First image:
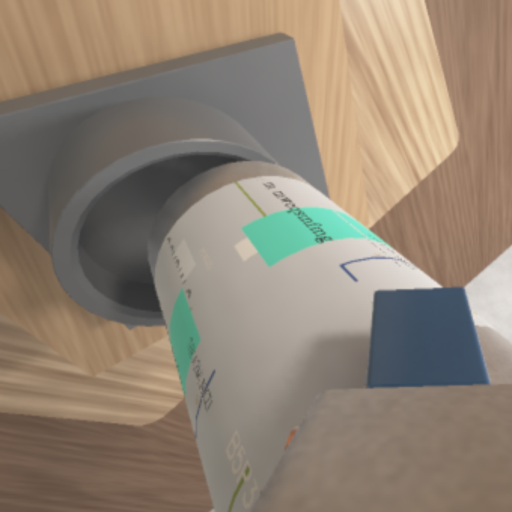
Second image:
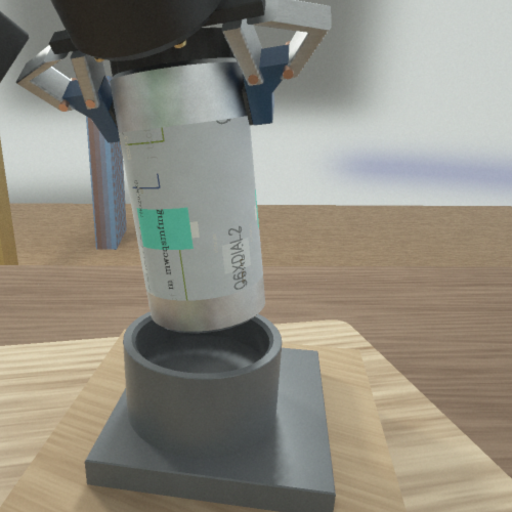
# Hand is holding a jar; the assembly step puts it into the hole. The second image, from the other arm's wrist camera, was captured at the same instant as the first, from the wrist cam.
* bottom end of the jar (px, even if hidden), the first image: (245, 238)
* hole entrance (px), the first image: (201, 242)
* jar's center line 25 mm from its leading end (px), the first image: (268, 270)
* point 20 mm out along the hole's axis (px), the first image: (216, 273)
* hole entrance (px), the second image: (202, 334)
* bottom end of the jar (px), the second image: (208, 308)
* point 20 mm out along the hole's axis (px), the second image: (202, 301)
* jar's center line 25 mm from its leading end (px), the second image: (202, 267)
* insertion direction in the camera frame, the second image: [-0.01, 0.93, 0.36]
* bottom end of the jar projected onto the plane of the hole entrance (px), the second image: (208, 322)
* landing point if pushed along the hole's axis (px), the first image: (237, 226)

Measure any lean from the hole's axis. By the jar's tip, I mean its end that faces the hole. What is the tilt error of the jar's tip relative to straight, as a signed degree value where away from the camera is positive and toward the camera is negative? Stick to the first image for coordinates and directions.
+8°

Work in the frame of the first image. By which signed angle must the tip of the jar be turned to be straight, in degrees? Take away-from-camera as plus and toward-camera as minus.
-8°

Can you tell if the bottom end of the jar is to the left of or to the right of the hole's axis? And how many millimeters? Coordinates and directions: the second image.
3.0 mm right

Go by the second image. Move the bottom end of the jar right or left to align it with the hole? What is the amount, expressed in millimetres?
3.0 mm left
